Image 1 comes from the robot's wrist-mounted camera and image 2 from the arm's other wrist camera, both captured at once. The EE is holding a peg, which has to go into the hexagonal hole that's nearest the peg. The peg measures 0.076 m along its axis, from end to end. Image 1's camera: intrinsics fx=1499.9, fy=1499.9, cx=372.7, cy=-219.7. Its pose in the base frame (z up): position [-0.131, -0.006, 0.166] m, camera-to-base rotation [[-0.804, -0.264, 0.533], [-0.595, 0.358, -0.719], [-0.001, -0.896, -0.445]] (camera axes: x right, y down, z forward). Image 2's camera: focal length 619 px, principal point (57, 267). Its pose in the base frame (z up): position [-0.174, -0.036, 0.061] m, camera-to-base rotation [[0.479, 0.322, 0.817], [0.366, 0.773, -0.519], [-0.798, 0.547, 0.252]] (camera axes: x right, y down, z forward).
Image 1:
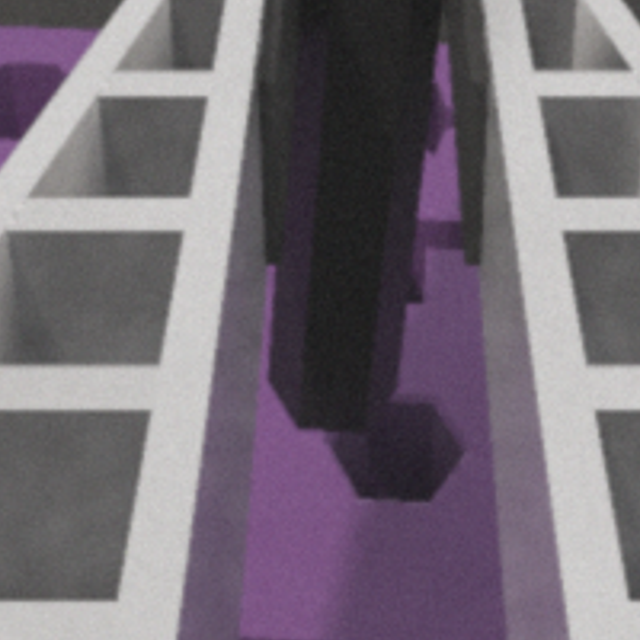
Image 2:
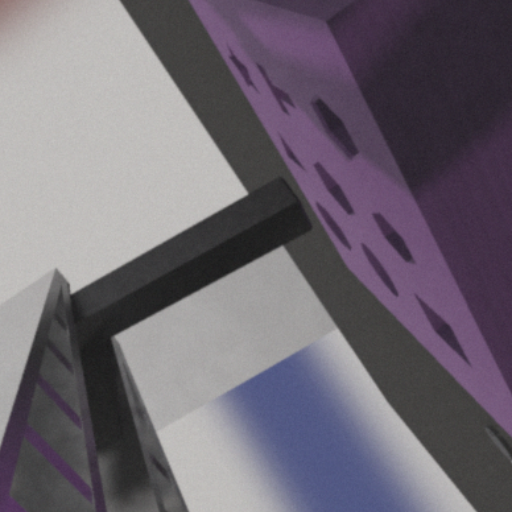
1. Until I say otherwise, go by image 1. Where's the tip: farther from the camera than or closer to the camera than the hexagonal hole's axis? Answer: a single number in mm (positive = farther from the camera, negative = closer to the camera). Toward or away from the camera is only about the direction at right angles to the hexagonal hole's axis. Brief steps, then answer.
Image 1: tip at (332, 388), hexagonal hole at (397, 445)
Image 2: tip at (296, 203), hexagonal hole at (334, 128)
Let g be the gap along the axis, d the offset away from image 1's camera, and s the offset to the right in image 1
s ≈ -6.5 mm
In image 1 it looks 5.0 mm out along the axis: 0.64 g + 0.77 d + 0.02 s = 5.0
In image 2 it looks 12.1 mm out along the axis: 0.98 g + 0.19 d - 0.08 s = 12.1
Solving: g = 12.5 mm, d = -3.8 mm
=> -3.8
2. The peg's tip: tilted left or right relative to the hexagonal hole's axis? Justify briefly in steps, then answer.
Tip at (332, 388)
30 mm back along its center line: (354, 147)
If it were straight, that would be at (327, 146)
The difference has a component of 26.8 px right
At about 11.29 px/mm, that's 26.8 / 11.29 = 2.4 mm
Its back end leans asin(2.4 / 30) = 5° that way, so its tip points left
=> left
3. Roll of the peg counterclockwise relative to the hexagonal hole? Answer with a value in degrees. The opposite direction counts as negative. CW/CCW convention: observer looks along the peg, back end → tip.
4
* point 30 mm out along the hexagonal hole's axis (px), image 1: (399, 224)
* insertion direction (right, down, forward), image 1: [0.00, 0.90, 0.44]
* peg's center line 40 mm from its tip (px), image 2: (105, 308)
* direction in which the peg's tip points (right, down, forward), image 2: [0.84, -0.49, -0.22]
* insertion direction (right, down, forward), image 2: [0.80, -0.55, -0.25]
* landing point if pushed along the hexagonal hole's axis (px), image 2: (359, 162)
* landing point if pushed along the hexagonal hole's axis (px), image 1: (333, 477)
